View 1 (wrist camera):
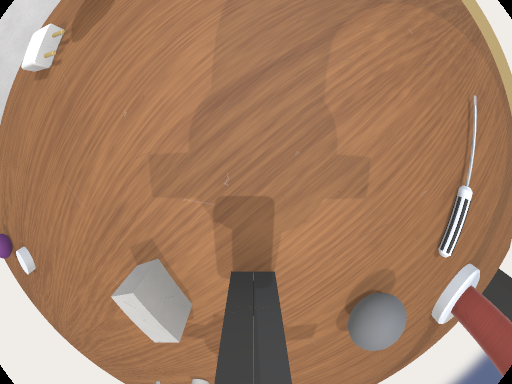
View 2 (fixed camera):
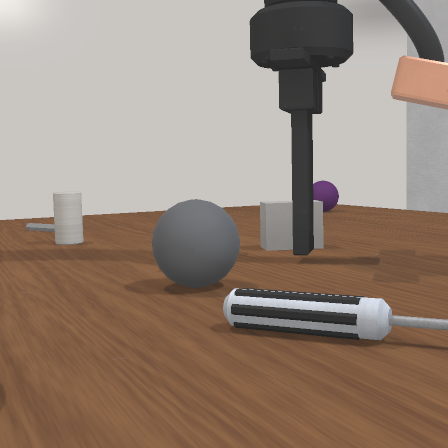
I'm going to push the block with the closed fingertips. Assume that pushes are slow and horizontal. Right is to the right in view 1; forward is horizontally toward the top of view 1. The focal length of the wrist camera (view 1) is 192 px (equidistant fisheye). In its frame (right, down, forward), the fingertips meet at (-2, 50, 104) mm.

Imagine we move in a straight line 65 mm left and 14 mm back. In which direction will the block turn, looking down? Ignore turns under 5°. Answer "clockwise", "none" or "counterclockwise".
counterclockwise

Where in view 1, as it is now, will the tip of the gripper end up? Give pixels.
(157, 286)
